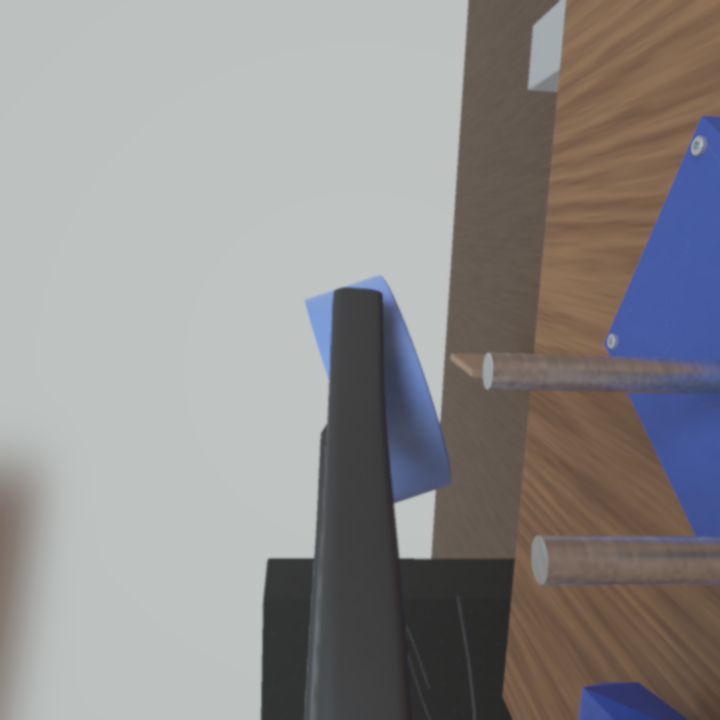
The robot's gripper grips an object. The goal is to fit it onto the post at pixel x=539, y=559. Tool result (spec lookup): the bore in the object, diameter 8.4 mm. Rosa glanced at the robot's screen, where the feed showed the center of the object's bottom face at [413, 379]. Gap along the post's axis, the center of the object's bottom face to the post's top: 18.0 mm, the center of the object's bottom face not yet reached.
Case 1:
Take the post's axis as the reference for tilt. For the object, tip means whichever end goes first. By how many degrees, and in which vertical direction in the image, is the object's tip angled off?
19° up
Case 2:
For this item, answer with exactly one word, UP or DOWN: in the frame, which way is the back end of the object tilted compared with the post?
DOWN
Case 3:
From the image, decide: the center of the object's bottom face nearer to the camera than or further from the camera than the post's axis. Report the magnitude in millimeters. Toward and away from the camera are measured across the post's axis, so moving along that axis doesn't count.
11.3 mm further
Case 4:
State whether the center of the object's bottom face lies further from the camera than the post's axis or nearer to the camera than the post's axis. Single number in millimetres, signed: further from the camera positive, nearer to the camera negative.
11.3
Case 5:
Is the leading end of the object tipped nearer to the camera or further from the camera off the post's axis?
Nearer
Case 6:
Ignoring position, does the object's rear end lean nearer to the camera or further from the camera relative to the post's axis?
Further
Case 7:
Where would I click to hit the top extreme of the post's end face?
[538, 535]
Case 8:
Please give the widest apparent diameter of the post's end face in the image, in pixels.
49
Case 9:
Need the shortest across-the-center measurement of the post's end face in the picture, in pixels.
16
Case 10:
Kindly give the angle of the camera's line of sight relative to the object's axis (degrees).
85
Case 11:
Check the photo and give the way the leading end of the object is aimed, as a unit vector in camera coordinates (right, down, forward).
[0.95, -0.32, 0.02]
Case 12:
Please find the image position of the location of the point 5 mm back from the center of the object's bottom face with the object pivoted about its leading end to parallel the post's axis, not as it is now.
[385, 378]
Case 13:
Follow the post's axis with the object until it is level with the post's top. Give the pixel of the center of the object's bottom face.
[513, 382]
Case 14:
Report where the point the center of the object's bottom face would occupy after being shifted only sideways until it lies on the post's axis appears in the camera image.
[426, 559]
